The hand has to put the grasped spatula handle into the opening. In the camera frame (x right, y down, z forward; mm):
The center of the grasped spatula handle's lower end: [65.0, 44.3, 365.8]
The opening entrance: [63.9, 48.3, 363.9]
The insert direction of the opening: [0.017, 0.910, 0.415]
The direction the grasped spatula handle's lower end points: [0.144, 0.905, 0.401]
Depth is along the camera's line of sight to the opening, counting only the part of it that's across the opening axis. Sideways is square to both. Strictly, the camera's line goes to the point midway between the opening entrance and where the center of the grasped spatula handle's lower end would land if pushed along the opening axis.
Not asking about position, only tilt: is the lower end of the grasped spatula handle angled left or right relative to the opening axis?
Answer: right
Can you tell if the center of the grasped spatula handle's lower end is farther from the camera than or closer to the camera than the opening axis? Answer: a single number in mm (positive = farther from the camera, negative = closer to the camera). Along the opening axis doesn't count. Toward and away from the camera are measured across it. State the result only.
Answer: 3.5
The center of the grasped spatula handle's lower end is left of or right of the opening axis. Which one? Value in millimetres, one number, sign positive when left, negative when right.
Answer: -0.5
